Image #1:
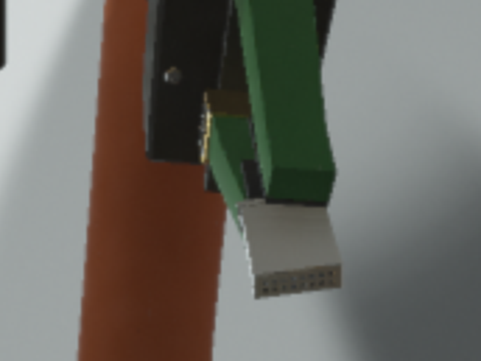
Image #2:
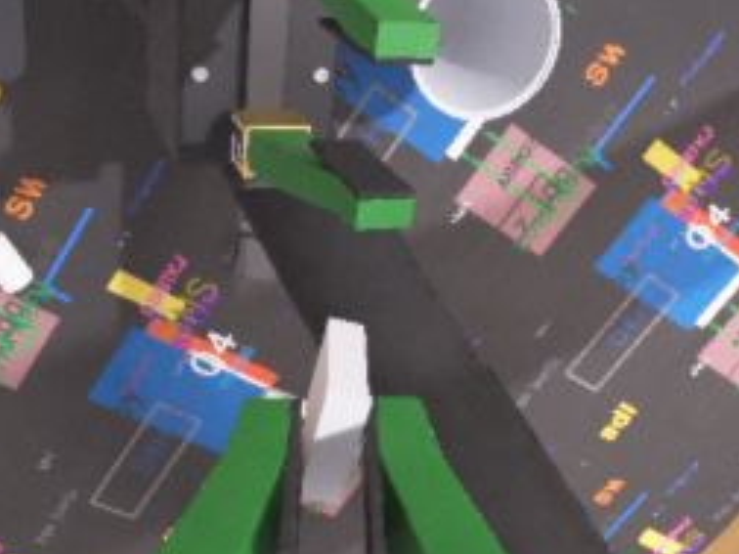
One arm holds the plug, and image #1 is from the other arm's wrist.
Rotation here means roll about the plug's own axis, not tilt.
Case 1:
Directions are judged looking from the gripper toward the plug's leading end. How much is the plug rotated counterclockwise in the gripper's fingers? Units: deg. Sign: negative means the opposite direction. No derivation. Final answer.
-13.4
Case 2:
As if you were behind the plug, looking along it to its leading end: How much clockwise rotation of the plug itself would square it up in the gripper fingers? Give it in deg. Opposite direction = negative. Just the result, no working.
-13.4
